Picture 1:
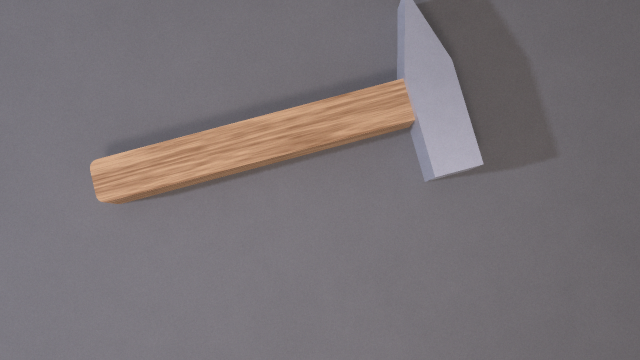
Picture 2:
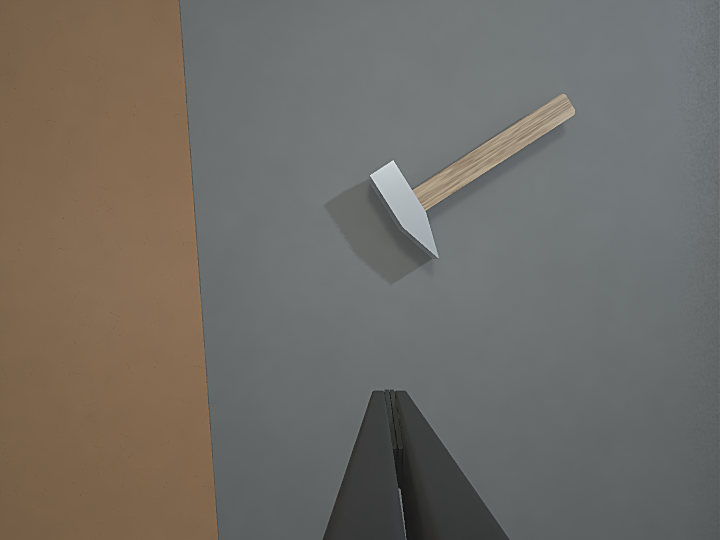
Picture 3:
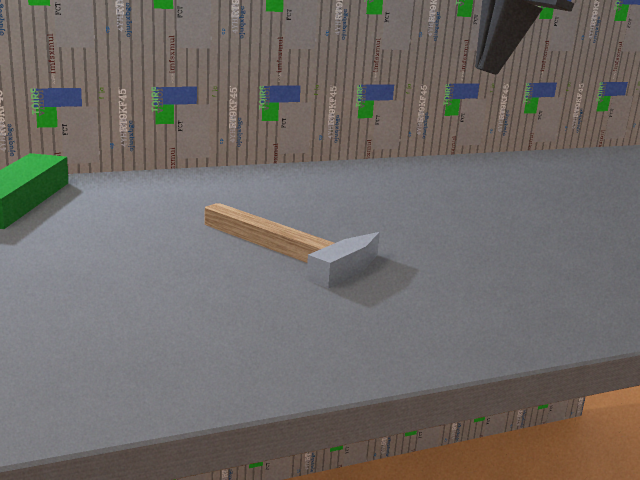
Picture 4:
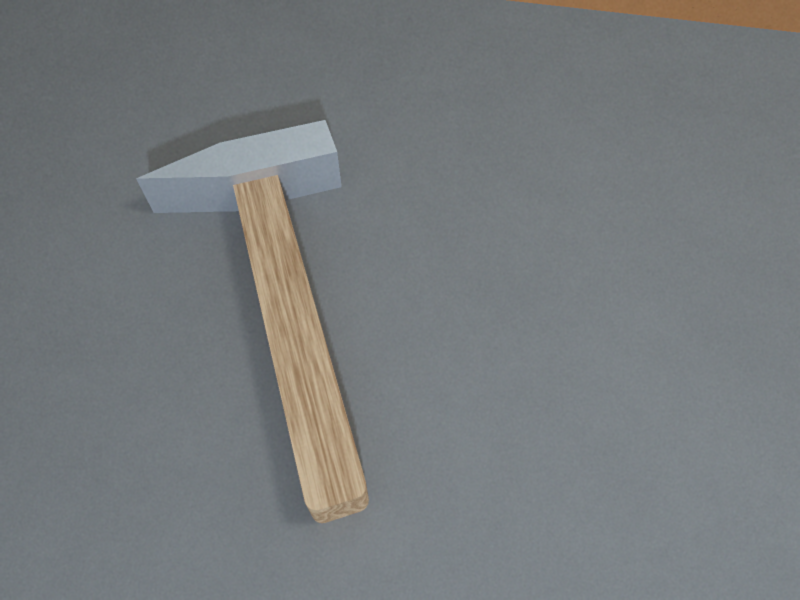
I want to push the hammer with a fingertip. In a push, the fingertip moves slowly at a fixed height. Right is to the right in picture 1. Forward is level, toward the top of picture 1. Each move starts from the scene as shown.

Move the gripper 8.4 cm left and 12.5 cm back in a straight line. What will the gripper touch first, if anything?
Nothing

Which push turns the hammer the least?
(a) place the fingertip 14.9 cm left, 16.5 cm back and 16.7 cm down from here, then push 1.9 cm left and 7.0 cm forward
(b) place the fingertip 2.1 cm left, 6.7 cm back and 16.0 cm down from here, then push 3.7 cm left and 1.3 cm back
(b)

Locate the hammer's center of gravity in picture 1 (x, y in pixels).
(413, 106)

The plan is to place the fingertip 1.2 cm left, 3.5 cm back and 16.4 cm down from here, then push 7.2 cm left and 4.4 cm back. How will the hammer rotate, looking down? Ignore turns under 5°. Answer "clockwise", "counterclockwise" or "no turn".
counterclockwise

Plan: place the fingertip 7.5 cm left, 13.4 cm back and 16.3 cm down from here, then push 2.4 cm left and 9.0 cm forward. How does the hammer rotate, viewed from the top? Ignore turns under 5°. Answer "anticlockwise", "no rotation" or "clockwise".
clockwise

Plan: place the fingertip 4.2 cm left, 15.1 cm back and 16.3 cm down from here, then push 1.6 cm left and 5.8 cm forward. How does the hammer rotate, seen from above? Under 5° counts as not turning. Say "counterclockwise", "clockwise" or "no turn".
no turn
